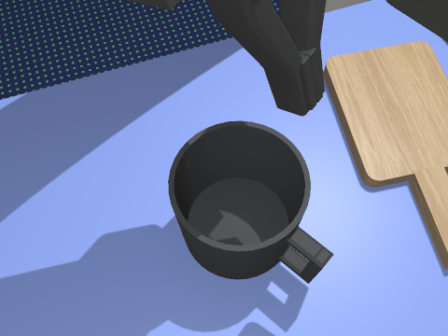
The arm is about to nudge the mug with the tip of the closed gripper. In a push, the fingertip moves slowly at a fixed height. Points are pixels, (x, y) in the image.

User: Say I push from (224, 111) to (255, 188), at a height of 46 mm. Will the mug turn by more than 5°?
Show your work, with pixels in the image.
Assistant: In the image, it goes mostly down.
The center of mass is at (244, 215). Projected to the push's height, it's at (245, 209).
The push's line passes right of the center of mass.
Pushing down, right of the center of mass, turns it clockwise.
Answer: Yes.
